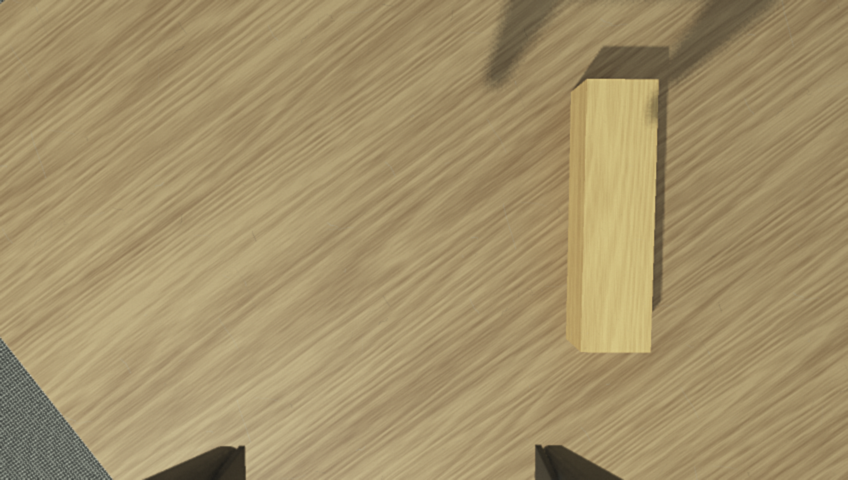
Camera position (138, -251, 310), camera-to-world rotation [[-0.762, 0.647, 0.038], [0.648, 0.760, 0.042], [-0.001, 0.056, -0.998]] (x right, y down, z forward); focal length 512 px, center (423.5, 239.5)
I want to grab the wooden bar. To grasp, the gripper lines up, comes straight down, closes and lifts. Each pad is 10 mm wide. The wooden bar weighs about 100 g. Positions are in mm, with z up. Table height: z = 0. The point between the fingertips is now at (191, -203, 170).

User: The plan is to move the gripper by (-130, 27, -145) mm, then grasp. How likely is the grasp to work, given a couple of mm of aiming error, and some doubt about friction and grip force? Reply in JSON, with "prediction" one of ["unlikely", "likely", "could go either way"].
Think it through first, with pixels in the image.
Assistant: Open fingertips: (545, 223) and (690, 222)
Their height above the table: 25 mm
Way in: clear.
The fingers overlap it by 5 mm from their tips.
Width at the pads: 37 mm
Once gripped, the pads press on it head-on.
Weight: about 100 g
Center of mass: (609, 217), 3 mm horizontally from the middle of where it's gripped
The pads can hold that.
Answer: {"prediction": "likely"}

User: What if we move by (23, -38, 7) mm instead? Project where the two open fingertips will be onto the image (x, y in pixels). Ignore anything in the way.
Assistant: (76, 423) and (380, 422)

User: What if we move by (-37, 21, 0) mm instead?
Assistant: (394, 434) and (683, 433)
